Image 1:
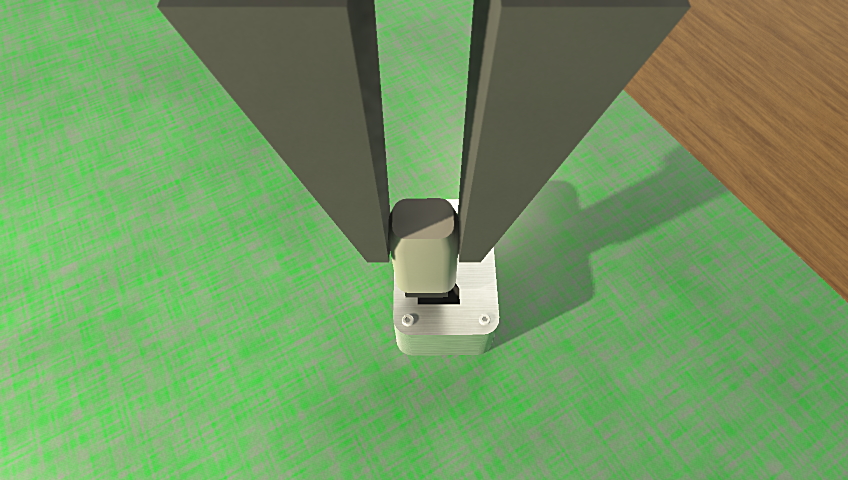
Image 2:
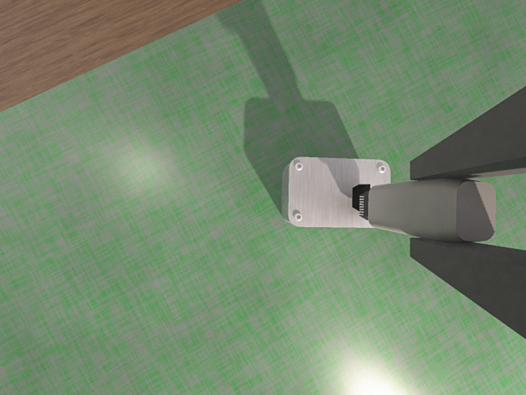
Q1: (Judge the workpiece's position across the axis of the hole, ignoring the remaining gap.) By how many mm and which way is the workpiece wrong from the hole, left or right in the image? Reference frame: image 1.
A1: 4.4 mm left
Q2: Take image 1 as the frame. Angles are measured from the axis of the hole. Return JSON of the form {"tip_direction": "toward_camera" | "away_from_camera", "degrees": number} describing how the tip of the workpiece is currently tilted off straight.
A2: {"tip_direction": "away_from_camera", "degrees": 3.1}
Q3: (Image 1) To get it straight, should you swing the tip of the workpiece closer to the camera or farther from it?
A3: closer
